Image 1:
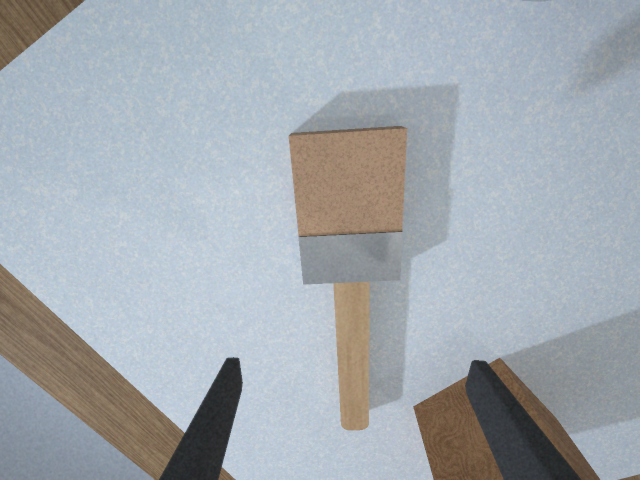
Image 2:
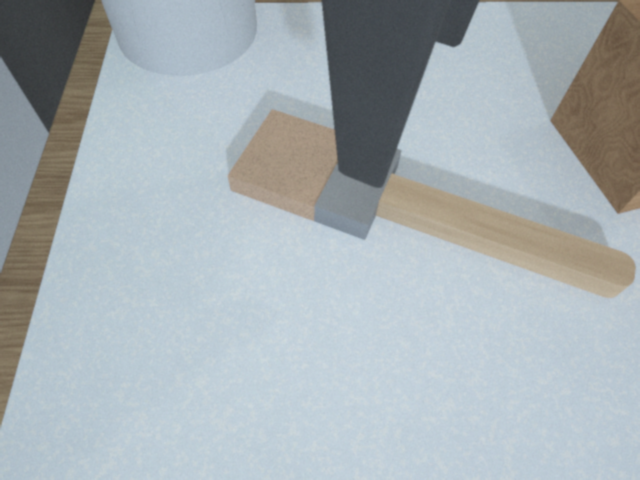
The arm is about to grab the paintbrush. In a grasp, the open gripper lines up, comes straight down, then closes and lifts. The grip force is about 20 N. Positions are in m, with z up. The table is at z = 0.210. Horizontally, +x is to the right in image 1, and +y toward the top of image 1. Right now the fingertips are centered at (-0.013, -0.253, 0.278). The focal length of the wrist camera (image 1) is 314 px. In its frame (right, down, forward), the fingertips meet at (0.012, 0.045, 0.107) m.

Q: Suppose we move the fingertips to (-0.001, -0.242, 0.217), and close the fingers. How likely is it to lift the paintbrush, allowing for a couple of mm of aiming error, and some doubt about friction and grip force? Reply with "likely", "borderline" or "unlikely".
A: likely
